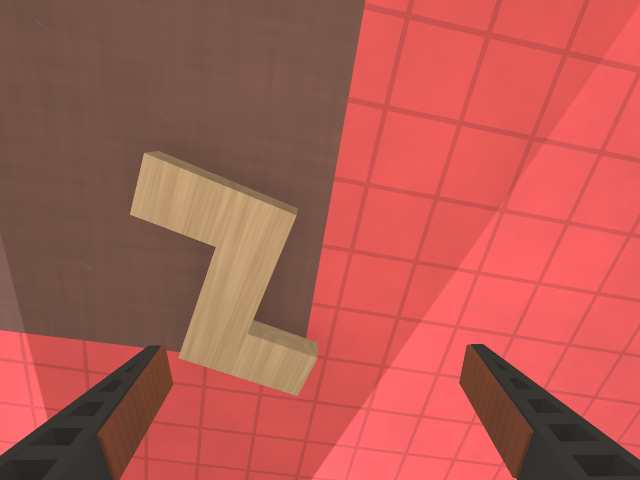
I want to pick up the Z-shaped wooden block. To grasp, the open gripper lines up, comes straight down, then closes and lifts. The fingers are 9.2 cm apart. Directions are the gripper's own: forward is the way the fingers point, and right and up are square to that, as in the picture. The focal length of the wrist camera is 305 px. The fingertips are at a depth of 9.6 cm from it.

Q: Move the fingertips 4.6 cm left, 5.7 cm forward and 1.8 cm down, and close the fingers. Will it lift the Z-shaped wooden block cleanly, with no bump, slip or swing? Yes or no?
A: Yes

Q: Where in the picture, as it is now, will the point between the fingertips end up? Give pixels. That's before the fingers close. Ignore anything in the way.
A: (226, 313)

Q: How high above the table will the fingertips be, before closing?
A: 0.8 cm
